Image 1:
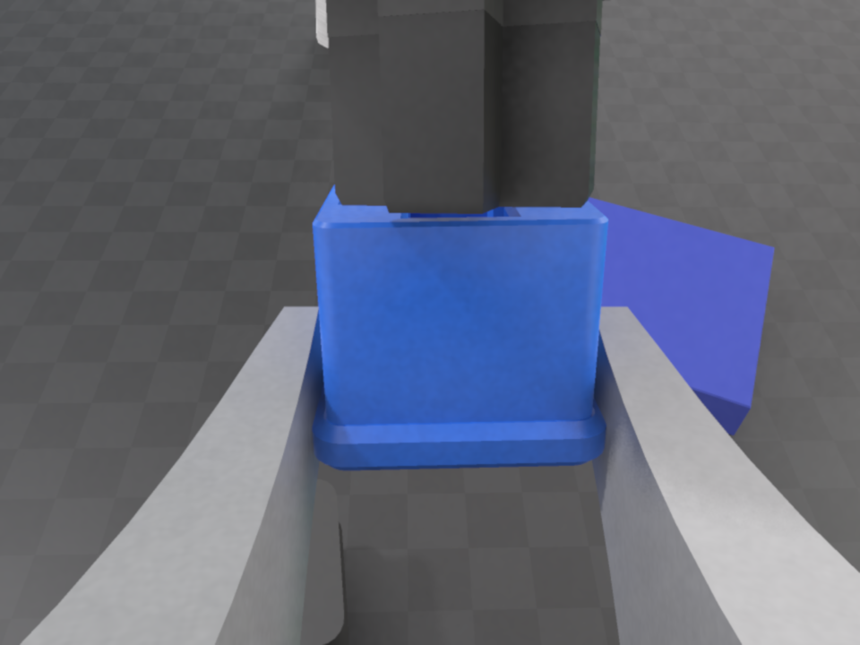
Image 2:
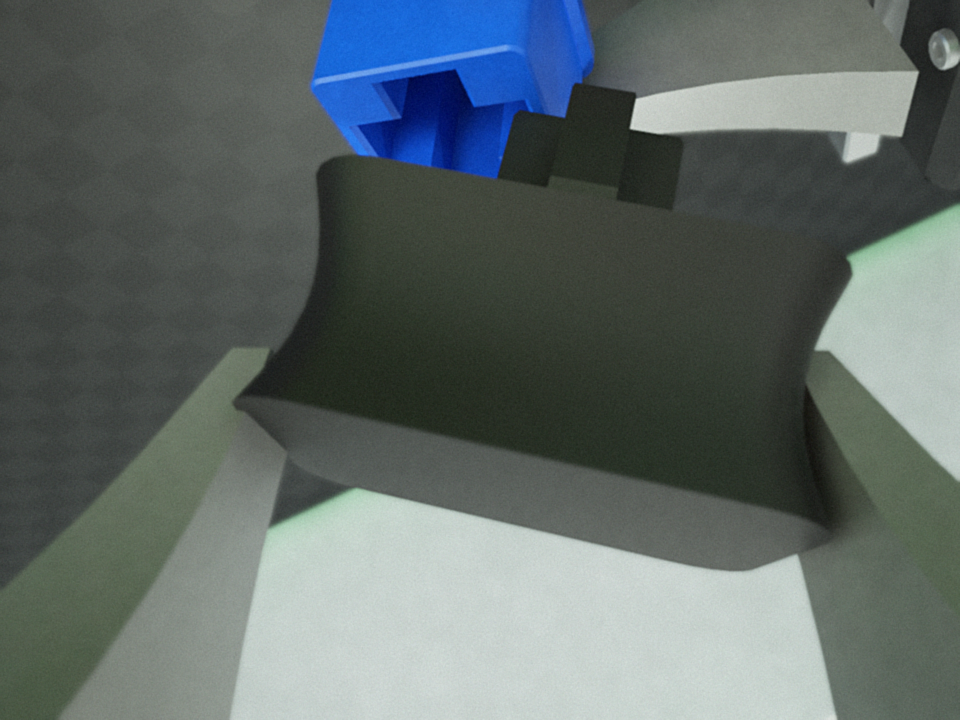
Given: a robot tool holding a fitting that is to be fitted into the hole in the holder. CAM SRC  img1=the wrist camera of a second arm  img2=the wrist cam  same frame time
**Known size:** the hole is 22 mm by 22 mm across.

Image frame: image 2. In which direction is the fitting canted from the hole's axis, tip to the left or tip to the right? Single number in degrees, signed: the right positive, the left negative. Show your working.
Tip at [596, 141]
30 mm back along its center line: [543, 378]
If it were straight, that would be at [582, 379]
The difference has a component of 37.4 px to the left
At about 9.81 px/mm, that's 37.4 / 9.81 = 3.8 mm
Its tail end leans asin(3.8 / 30) = 7° that way, so its tip points to the right
Answer: 7
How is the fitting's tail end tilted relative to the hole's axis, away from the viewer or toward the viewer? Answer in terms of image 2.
Away
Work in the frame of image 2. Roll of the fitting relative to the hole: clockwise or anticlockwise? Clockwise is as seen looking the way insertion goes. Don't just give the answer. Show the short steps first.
Across its tip, its midline runs from [519, 127] to [674, 154]
Matched to the hole, that would run from [522, 142] to [676, 139]
So it's rolled about 17° clockwise
Answer: Clockwise
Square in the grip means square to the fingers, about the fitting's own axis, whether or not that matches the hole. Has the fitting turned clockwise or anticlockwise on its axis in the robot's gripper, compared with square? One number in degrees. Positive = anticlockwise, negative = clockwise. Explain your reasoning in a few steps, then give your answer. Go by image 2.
Across its tip, its midline runs from [519, 127] to [674, 154]
Square in the fingers, that would run from [519, 127] to [674, 155]
So it's rolled about 1° anticlockwise
Answer: 1
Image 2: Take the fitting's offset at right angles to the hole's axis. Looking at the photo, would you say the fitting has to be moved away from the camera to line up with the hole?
Yes
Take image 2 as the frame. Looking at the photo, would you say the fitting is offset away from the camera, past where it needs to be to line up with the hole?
No
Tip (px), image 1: [465, 203]
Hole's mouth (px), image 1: [453, 192]
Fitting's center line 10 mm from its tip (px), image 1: [465, 69]
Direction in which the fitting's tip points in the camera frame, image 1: [0.01, 0.97, 0.23]
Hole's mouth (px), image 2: [450, 142]
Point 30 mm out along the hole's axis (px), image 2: [417, 360]
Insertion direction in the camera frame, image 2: [0.11, -0.91, 0.39]
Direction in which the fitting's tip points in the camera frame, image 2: [0.23, -0.91, 0.35]
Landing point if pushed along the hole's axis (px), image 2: [597, 122]
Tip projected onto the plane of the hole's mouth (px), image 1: [465, 237]
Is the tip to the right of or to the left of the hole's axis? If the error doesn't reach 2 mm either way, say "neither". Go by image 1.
neither
